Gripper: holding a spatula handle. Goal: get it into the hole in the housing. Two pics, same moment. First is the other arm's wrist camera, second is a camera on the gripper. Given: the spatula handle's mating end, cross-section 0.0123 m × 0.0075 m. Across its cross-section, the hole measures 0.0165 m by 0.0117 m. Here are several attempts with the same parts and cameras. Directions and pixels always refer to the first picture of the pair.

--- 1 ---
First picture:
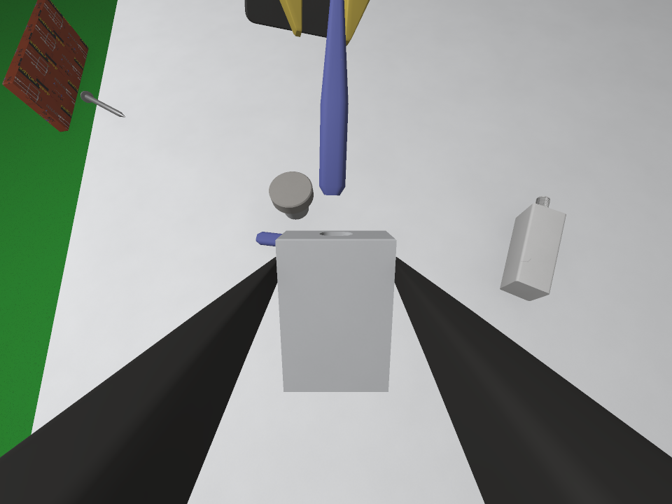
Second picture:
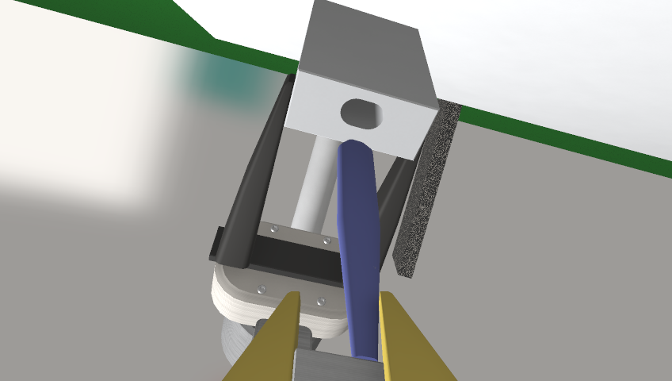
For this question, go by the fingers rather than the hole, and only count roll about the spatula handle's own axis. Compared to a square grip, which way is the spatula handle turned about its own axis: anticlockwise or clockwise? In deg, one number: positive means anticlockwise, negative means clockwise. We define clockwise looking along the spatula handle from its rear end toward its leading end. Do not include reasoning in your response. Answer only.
-19.0
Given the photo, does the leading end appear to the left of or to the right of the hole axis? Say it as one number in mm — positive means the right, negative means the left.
-2
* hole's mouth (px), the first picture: (336, 233)
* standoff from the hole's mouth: 19 mm

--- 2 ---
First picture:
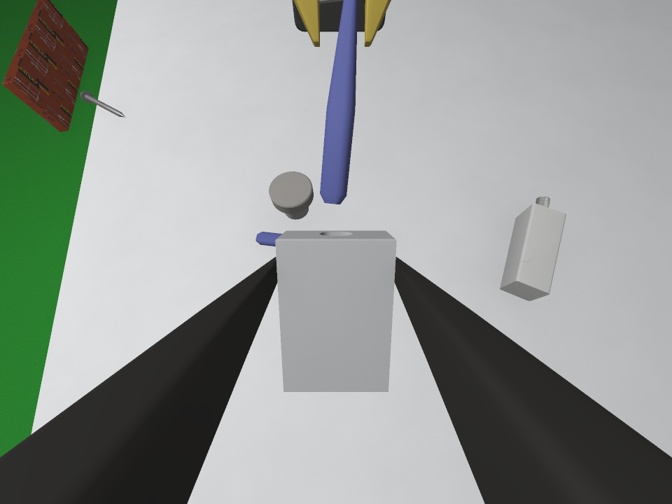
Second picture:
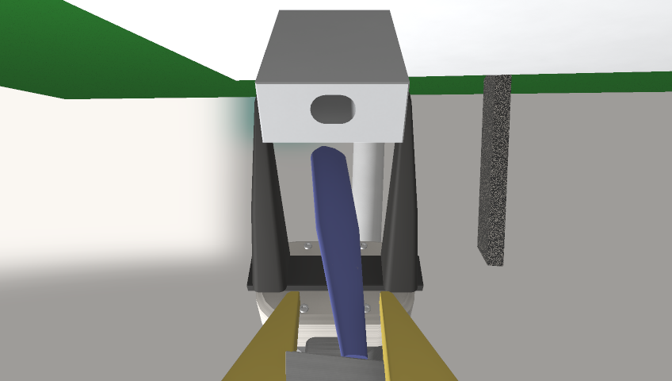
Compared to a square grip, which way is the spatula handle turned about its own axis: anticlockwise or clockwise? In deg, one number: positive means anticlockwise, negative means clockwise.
-19.3
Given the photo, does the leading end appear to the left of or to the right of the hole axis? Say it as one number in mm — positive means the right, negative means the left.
-2
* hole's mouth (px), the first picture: (336, 233)
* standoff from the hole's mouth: 15 mm

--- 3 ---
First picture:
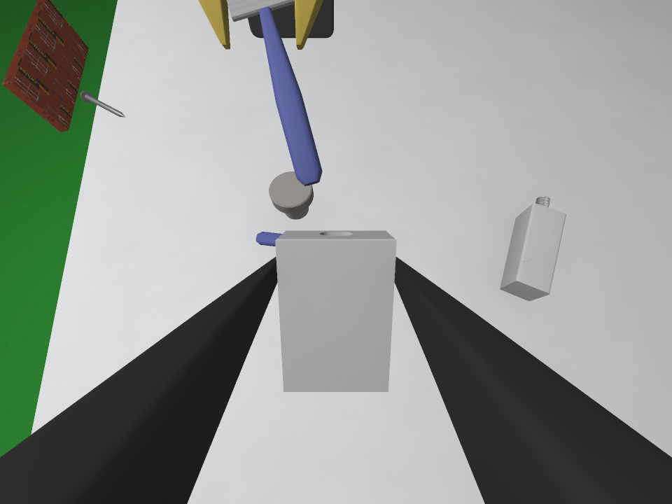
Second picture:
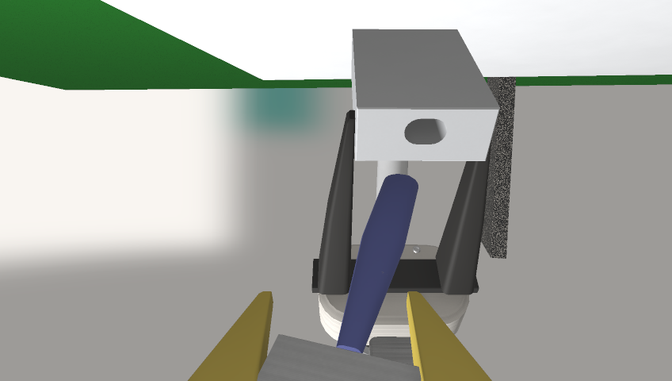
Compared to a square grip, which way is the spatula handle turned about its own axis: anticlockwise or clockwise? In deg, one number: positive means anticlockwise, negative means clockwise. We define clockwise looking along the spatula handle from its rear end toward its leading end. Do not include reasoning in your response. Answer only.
-1.5
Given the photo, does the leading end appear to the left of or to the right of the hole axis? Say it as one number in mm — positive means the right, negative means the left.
-11
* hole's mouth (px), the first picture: (336, 233)
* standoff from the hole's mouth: 24 mm

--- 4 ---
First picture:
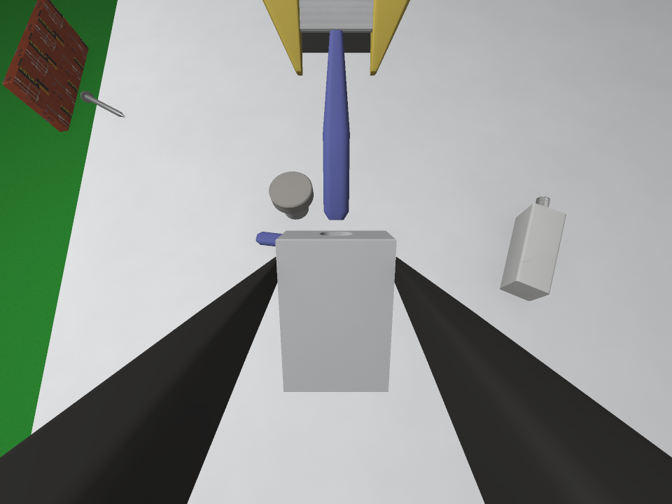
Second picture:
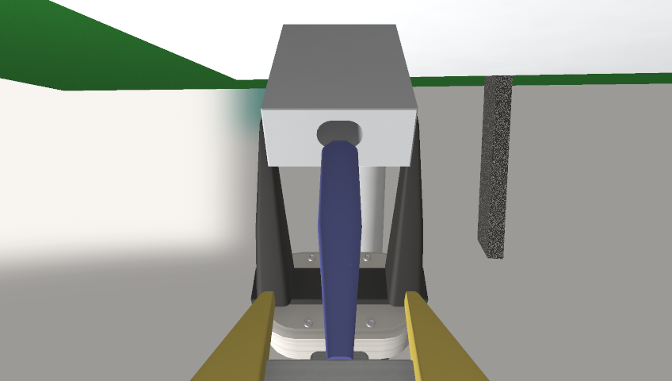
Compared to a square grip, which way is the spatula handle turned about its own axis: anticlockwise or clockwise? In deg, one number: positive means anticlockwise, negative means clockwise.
0.0
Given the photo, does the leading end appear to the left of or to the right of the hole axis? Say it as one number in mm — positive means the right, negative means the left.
0
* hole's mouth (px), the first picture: (336, 233)
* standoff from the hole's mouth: 7 mm

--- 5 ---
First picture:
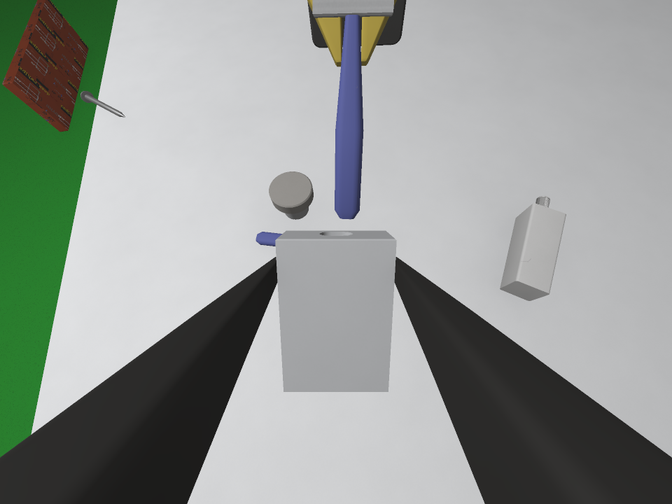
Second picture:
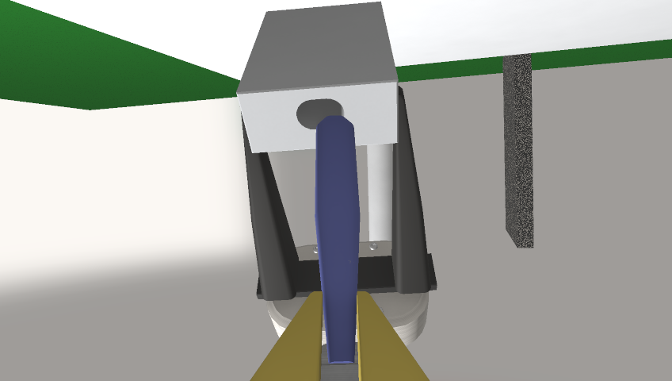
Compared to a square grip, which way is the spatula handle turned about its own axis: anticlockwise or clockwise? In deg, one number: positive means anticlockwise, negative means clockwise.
-0.1
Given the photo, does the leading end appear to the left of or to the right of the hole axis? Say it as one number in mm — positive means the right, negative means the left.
5
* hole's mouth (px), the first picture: (336, 233)
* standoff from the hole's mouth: 8 mm
